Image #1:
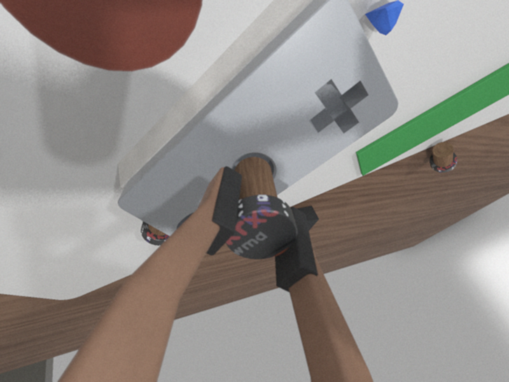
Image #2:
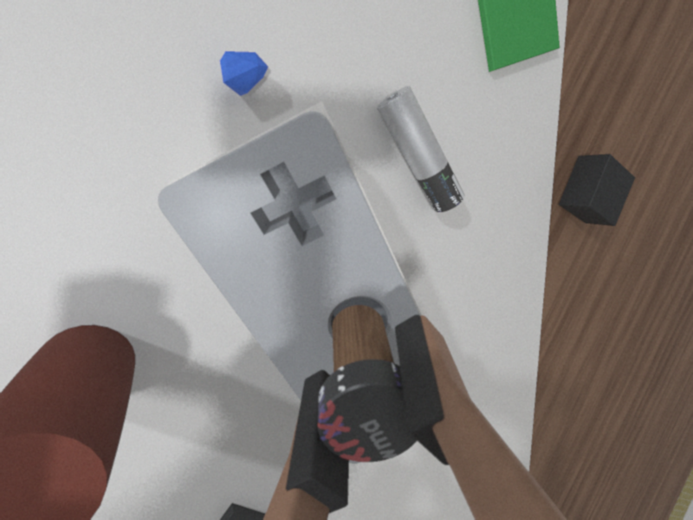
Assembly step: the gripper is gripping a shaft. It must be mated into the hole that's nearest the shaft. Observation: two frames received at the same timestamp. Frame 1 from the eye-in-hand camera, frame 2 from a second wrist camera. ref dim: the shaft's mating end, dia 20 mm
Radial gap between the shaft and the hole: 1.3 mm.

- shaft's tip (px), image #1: [252, 172]
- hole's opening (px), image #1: [253, 172]
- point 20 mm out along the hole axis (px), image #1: [257, 196]
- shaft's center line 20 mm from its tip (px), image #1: [256, 196]
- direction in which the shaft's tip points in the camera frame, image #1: [-0.08, -0.62, 0.78]
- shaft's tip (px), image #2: [357, 327]
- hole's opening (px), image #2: [359, 324]
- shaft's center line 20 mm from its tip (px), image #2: [363, 362]
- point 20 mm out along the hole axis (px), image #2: [365, 357]
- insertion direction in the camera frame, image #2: [-0.07, -0.40, 0.91]
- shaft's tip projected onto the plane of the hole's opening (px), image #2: [357, 325]
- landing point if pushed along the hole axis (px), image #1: [252, 171]

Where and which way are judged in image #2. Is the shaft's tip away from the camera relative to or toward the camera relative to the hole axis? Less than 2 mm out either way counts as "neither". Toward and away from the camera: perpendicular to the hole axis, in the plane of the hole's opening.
neither

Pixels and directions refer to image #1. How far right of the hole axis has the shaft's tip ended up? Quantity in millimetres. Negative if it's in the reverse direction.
-0.6
